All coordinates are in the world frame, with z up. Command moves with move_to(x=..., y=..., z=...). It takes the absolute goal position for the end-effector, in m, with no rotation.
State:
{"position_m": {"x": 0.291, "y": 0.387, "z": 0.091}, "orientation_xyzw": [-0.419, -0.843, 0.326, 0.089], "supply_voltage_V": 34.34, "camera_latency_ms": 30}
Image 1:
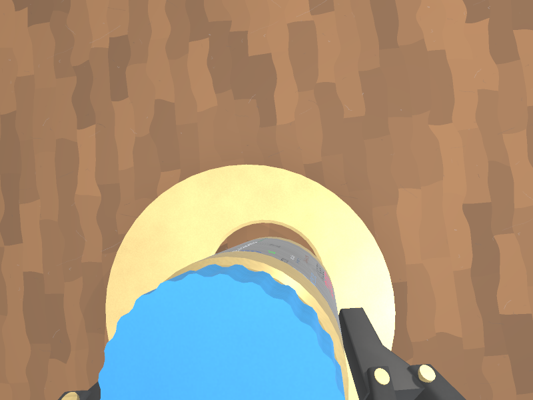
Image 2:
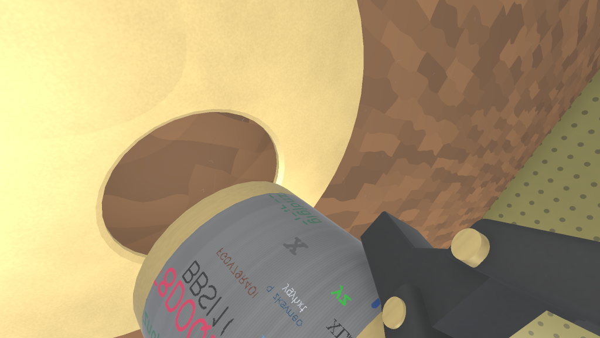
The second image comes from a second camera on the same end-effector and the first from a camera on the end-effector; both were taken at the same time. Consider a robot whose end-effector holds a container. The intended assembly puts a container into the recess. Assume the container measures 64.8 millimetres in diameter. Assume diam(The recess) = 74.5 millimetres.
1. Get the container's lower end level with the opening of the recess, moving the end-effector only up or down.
move_to(x=0.291, y=0.387, z=0.060)
